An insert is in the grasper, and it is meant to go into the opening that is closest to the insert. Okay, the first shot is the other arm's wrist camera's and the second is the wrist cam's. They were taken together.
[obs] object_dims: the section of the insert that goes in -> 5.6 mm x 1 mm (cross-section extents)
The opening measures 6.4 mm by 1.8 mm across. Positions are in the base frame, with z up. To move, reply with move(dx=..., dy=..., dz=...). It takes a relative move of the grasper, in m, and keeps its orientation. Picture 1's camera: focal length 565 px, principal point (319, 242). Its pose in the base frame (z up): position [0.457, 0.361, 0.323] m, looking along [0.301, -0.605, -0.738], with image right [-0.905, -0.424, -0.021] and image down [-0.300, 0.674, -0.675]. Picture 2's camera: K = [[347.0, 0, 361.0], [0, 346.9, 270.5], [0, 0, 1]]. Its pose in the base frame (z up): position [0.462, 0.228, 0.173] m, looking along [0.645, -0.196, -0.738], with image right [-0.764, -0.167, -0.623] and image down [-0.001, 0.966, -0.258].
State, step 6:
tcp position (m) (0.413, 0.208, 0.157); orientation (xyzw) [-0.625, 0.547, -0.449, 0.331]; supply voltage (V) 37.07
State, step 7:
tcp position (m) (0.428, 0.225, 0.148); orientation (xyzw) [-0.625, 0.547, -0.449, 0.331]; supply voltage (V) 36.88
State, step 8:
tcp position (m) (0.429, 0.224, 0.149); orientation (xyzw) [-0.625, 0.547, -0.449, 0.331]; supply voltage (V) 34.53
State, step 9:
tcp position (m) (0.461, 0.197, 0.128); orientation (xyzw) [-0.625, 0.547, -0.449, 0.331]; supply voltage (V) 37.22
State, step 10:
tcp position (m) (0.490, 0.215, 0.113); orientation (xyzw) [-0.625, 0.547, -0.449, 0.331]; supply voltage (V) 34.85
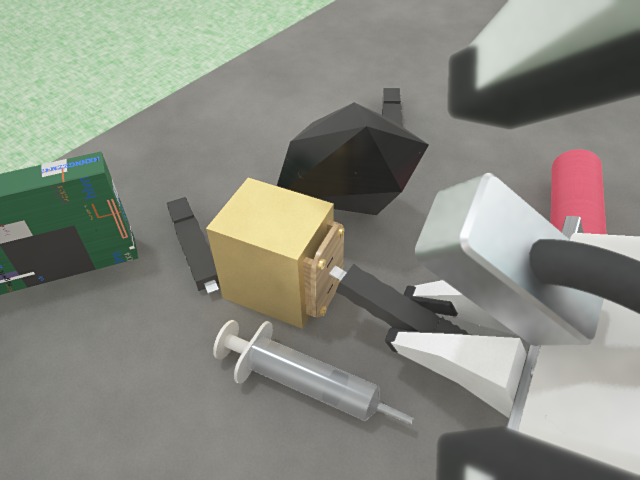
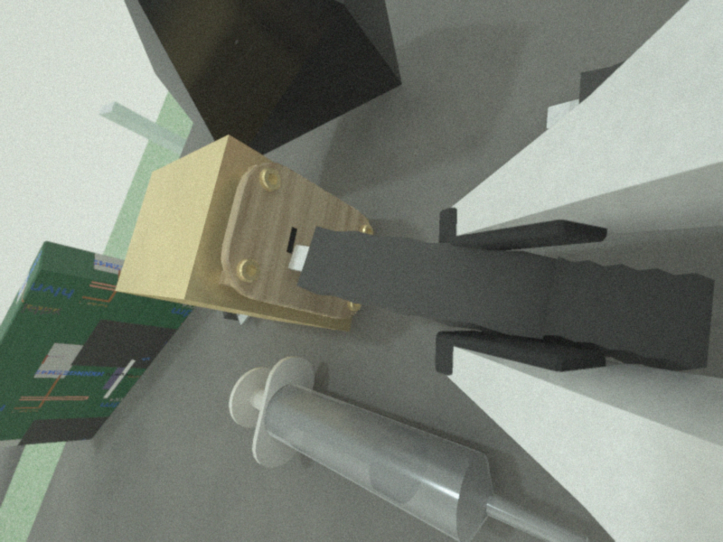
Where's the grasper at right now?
(0.490, 0.215, 0.113)
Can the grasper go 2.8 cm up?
move(dx=0.000, dy=0.000, dz=0.028)
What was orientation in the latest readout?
[-0.625, 0.547, -0.449, 0.331]
